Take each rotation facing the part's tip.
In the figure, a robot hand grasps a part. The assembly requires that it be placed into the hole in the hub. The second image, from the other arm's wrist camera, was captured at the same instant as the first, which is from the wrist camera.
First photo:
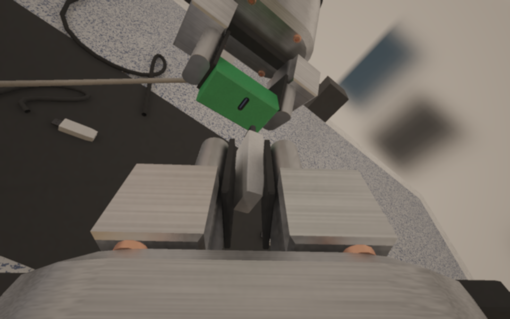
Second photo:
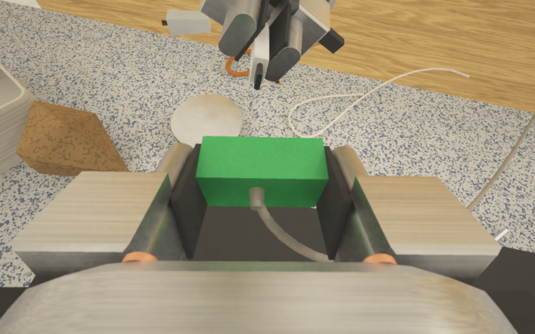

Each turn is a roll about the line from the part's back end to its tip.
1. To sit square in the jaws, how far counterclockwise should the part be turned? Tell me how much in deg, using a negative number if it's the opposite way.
-23
